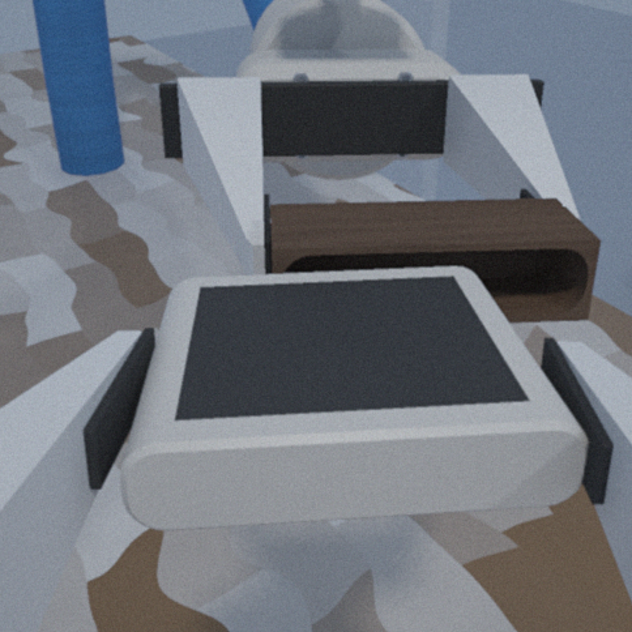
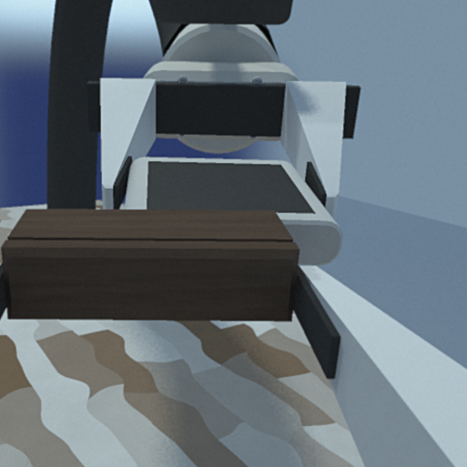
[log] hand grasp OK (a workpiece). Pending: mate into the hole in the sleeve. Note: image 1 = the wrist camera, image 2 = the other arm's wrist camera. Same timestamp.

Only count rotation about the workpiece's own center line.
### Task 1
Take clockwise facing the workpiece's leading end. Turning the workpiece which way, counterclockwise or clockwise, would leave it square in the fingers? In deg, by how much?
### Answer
Counterclockwise, 2°
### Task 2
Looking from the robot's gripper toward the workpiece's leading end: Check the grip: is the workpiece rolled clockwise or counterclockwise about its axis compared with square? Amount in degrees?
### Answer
Counterclockwise, 2°
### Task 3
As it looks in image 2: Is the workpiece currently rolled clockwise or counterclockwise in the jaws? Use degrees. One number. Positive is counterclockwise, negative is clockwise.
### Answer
-2
